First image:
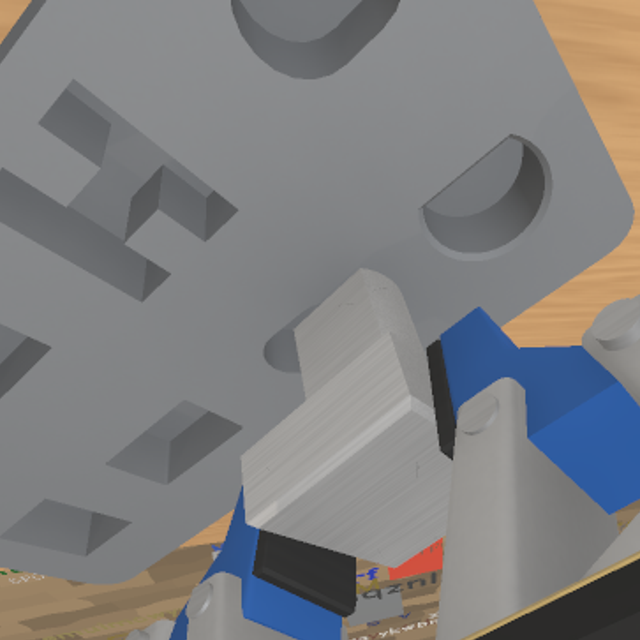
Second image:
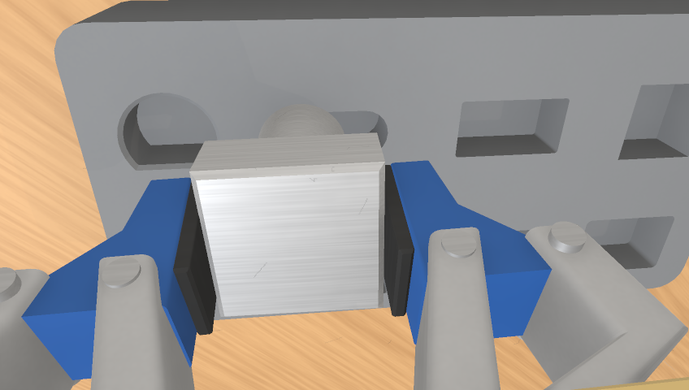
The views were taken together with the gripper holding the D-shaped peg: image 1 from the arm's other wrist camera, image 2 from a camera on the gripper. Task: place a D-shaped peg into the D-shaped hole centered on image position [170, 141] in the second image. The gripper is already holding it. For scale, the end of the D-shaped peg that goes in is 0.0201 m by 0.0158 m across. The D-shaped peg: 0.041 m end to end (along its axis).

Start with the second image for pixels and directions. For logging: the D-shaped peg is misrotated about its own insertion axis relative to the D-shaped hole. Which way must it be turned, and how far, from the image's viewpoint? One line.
clockwise 2.0 degrees

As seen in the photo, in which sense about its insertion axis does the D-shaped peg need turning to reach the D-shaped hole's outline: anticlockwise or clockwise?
clockwise

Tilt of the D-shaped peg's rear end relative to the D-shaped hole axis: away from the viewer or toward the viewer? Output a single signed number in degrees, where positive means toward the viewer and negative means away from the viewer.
-1.3

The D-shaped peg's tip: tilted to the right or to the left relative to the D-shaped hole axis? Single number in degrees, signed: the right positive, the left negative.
+3.1

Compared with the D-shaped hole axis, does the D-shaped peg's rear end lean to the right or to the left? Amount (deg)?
3.1° left
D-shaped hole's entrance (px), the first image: (486, 202)
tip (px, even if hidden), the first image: (349, 313)
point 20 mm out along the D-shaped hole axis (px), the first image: (524, 279)
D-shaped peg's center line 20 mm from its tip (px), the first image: (371, 393)
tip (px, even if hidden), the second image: (302, 144)
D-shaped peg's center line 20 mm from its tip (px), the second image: (299, 186)
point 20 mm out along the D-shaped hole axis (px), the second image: (148, 182)
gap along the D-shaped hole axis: 2 mm
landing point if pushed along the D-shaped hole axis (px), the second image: (302, 140)
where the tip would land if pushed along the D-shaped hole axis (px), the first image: (347, 304)
